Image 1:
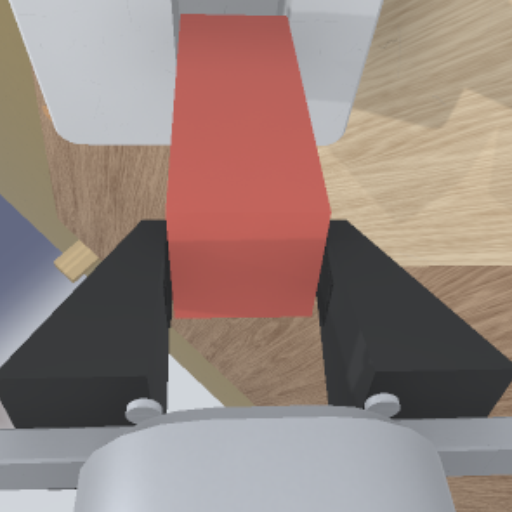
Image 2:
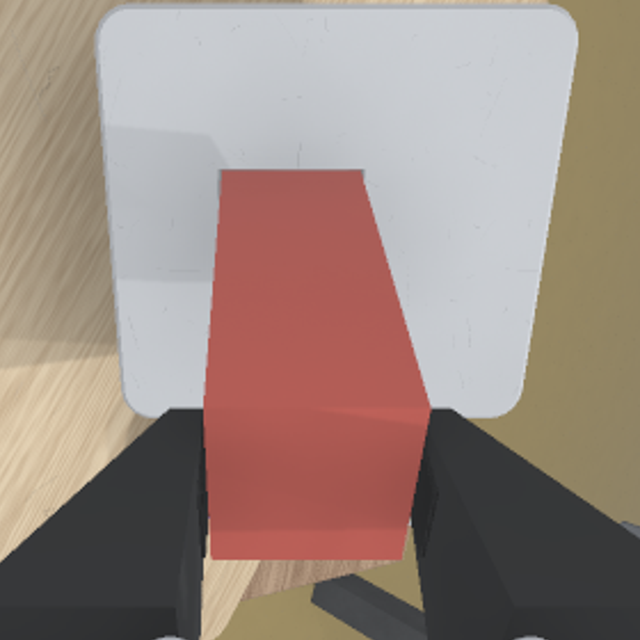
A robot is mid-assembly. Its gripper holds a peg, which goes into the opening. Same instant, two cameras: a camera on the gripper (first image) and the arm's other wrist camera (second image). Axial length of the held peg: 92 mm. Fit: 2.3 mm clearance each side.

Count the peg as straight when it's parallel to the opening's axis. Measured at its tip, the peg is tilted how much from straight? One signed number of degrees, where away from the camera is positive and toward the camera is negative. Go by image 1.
+16°
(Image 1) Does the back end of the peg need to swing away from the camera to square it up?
Yes
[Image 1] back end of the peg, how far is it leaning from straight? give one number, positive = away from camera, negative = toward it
-16°
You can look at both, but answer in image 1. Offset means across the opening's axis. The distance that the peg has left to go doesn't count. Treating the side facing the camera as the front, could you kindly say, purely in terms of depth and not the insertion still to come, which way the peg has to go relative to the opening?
Toward the front
